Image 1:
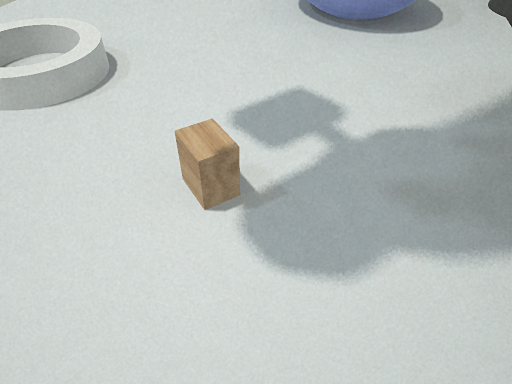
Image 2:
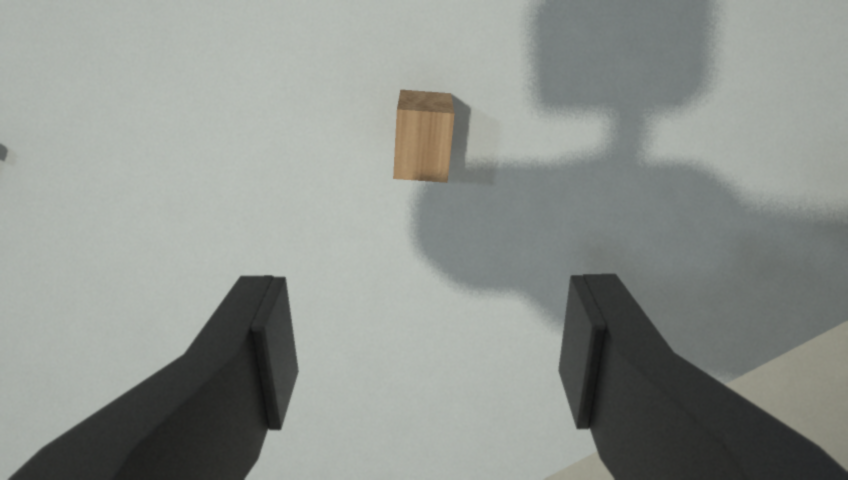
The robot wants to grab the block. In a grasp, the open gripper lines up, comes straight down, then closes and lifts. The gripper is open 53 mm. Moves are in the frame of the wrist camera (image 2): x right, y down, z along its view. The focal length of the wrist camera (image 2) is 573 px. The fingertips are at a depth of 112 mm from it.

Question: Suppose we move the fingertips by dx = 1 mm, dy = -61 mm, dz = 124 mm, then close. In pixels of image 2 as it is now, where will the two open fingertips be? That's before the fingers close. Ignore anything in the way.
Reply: (364, 133) and (492, 132)

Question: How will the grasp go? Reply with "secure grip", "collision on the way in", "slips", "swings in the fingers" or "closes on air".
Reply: secure grip

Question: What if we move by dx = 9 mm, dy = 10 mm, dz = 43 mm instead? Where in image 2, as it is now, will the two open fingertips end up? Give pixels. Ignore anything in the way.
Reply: (363, 340) and (558, 339)

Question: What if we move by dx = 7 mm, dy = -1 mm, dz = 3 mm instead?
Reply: (330, 319) and (593, 318)
